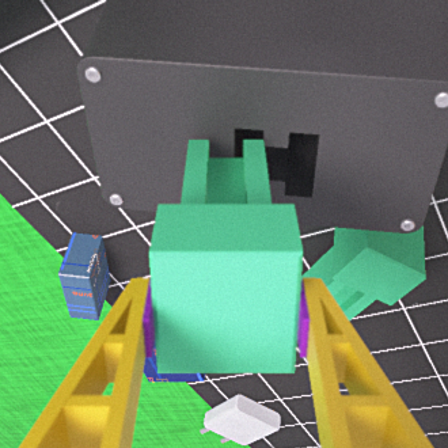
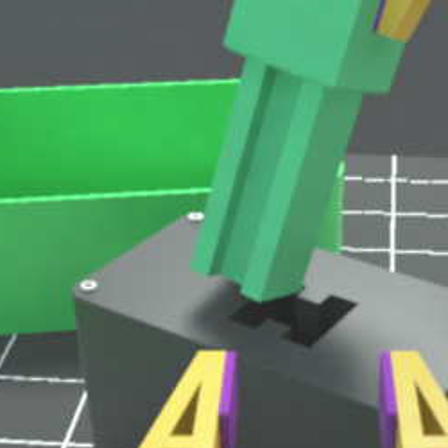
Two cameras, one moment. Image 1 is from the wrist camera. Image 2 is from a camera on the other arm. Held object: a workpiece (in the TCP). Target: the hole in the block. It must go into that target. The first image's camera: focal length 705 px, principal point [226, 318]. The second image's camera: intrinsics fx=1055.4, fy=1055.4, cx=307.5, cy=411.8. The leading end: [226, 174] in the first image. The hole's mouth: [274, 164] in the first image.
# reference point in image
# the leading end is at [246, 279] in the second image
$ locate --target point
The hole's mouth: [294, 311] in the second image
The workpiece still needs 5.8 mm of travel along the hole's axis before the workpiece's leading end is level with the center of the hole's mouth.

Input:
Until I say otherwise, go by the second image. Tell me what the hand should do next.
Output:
Tilt the workpiece's tail end 17.1 deg left and 12.9 deg towards the camera, pivoting on its leading end. Shift the workpiece 13.5 mm right and 7.7 mm towards the camera. Then guide it straight in.
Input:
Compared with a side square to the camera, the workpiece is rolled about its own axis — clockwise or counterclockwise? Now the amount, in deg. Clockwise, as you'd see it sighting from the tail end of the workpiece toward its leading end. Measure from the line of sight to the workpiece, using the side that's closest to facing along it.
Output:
27.1 deg clockwise
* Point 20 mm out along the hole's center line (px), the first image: [268, 206]
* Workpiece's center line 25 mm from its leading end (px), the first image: [226, 206]
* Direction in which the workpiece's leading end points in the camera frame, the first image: [0.00, -0.55, 0.83]
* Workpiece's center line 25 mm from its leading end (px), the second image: [270, 196]
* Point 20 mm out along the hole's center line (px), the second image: [294, 248]
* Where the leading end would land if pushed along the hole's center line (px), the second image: [246, 297]
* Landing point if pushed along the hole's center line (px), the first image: [228, 163]
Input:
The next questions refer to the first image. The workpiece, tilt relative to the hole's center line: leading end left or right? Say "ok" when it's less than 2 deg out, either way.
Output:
Left
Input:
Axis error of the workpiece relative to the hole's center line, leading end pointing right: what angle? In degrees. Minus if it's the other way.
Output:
-5.1
